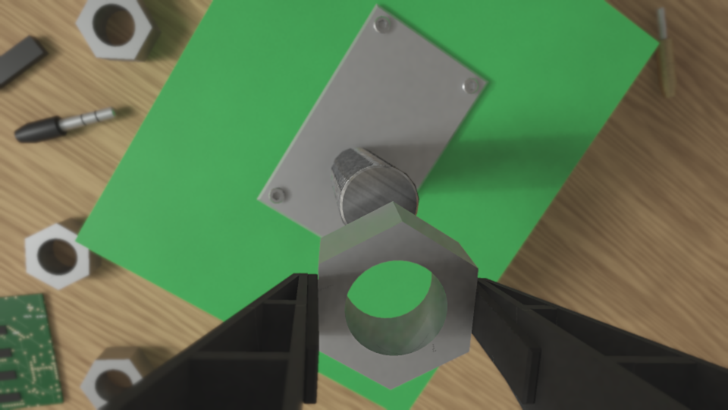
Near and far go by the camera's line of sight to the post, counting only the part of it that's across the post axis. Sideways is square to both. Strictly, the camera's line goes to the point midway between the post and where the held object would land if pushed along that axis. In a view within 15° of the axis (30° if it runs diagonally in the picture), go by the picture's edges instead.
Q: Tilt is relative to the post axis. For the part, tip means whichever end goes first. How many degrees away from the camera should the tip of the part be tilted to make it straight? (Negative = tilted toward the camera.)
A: 2.5°
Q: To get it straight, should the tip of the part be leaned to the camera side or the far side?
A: Lean it 2.5° to the far side.
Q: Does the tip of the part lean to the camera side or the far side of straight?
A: It leans to the camera side, by 2.5°.
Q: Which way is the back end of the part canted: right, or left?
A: It's canted left.
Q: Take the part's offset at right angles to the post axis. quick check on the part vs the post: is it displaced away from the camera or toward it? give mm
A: away from the camera, 15 mm
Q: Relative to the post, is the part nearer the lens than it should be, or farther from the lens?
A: Farther
